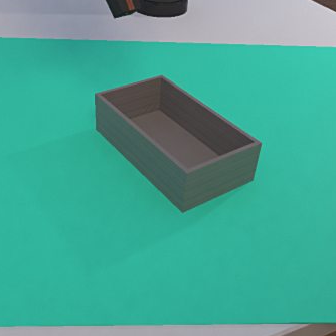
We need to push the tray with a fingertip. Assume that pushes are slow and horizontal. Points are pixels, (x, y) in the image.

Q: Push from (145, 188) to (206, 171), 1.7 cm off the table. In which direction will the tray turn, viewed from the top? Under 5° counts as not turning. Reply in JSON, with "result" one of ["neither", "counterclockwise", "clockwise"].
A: {"result": "counterclockwise"}
